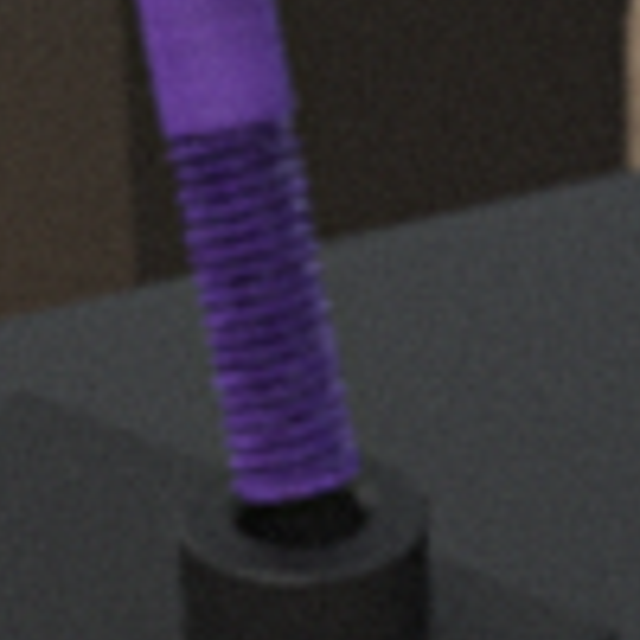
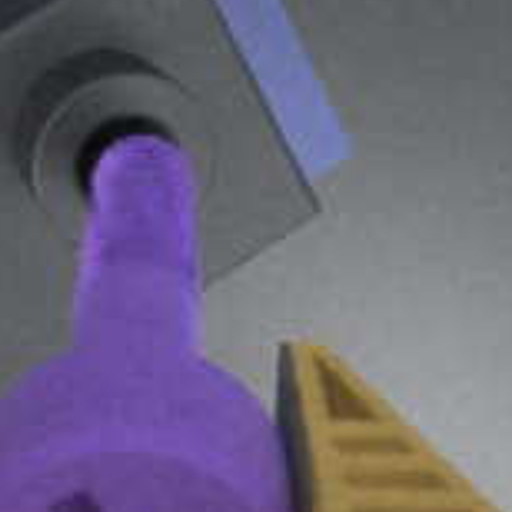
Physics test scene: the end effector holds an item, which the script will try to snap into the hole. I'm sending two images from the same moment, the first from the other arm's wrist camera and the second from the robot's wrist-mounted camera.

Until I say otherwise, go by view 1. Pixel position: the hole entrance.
(302, 509)
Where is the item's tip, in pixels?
(298, 480)
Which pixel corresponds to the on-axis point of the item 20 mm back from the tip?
(257, 268)
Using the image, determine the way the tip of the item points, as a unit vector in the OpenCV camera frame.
[0.18, 0.98, 0.13]
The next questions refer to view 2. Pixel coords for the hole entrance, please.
(127, 166)
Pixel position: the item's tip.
(143, 180)
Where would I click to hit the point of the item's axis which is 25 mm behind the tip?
(138, 276)
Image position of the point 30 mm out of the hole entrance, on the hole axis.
(216, 262)
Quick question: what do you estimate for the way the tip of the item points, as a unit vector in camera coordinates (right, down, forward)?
[0.01, -0.29, 0.96]
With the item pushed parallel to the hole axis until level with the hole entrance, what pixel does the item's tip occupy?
(134, 170)
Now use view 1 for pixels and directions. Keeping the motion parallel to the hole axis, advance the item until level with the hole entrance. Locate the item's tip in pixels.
(299, 515)
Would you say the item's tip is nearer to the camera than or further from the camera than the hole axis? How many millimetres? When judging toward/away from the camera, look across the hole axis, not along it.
1 mm nearer
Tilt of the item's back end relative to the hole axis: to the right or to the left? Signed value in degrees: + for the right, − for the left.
-9
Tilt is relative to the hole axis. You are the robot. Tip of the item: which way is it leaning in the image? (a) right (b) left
a
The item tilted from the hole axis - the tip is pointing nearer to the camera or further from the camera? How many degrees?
17° nearer
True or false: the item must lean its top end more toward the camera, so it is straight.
True
